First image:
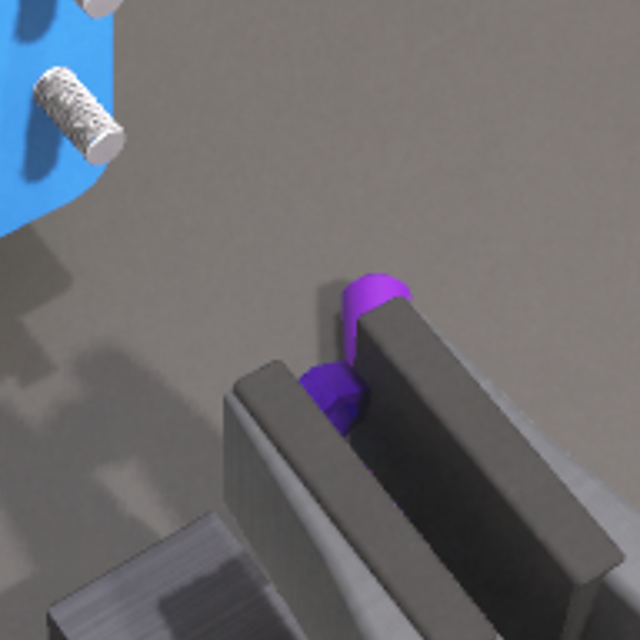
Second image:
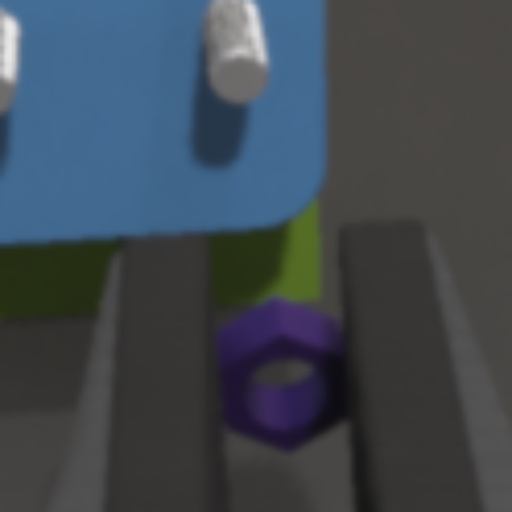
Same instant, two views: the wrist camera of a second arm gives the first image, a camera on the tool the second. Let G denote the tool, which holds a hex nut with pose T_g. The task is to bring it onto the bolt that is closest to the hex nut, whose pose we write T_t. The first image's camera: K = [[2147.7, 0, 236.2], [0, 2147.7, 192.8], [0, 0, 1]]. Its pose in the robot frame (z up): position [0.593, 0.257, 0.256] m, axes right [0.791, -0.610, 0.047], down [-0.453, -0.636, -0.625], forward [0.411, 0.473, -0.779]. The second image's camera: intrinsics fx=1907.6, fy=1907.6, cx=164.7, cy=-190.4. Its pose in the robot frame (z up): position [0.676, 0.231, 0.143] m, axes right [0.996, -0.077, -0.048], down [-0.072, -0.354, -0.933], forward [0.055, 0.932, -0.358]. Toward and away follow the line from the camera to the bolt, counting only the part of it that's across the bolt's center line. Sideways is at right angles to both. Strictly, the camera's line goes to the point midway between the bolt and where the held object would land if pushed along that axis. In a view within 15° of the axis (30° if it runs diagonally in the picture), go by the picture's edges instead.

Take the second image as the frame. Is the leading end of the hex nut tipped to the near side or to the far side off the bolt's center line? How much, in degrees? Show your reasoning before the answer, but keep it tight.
Leading end at (279, 352)
10 mm back along its center line: (292, 437)
If it were straight, that would be at (292, 437)
The difference has a component of 0.0 px to the far side
At about 11.13 px/mm, that's 0.0 / 11.13 = 0.0 mm
Its rear end leans asin(0.0 / 10) = 0° that way
Answer: 0°
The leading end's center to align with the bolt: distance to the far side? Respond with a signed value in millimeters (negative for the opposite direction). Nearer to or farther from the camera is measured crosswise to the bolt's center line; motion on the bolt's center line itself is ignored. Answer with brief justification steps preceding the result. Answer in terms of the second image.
The second image: leading end at (279, 352), bolt at (239, 78)
The first image: leading end at (309, 391), bolt at (106, 148)
Let g be the gap along the axis, d the offset away from the second image's camera, and s the offset to the right in the second image
s ≈ -0.1 mm
In the second image it looks 21.4 mm out along the axis: 0.49 g + 0.87 d = 21.4
In the first image it looks 36.2 mm out along the axis: 0.84 g + 0.51 d + 0.17 s = 36.2
Solving: g = 42.8 mm, d = 0.5 mm
Answer: -0.5
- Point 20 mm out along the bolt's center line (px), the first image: (198, 256)
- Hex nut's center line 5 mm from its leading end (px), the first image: (335, 422)
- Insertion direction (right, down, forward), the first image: [-0.58, -0.65, 0.49]
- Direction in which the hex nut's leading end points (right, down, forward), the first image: [-0.58, -0.65, 0.49]
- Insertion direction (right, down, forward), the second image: [-0.04, -0.36, 0.93]
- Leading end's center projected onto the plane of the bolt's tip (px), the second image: (239, 85)
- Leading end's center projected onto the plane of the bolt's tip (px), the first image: (106, 152)
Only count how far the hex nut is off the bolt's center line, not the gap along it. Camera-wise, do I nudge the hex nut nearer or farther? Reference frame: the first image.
nearer
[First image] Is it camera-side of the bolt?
No.
